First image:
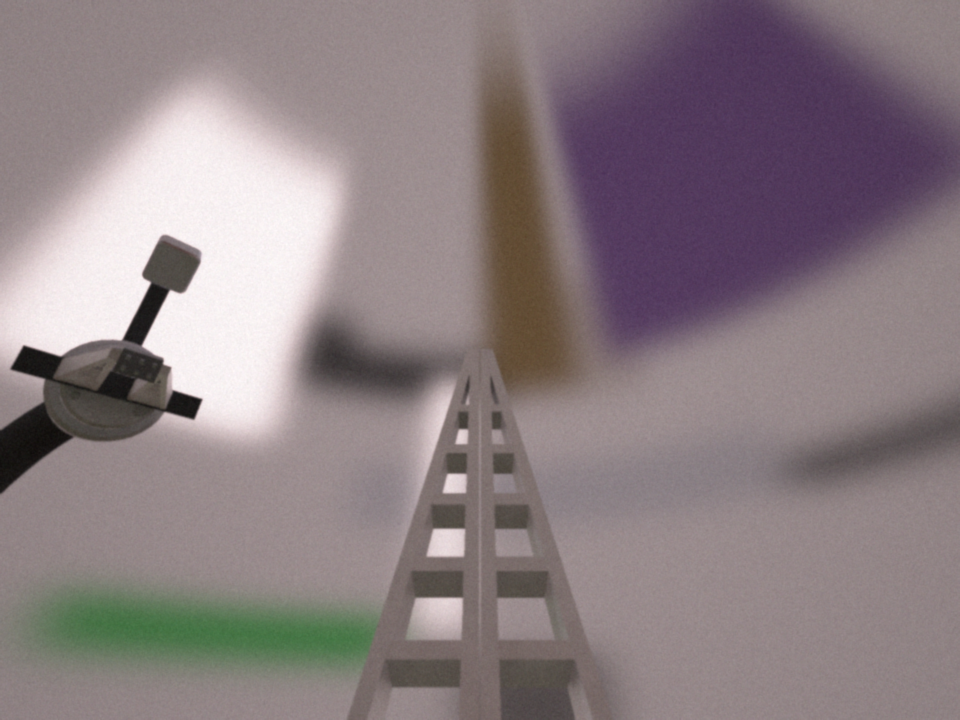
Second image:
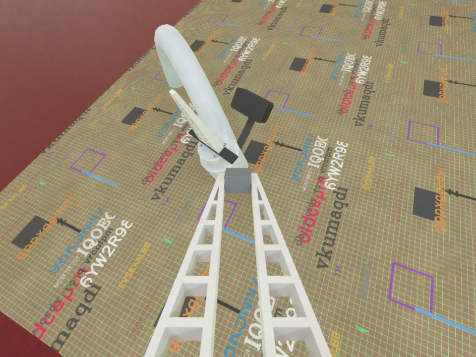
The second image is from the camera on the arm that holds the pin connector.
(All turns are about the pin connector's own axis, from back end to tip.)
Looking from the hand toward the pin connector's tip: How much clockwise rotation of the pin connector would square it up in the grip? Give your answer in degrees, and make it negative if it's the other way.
0
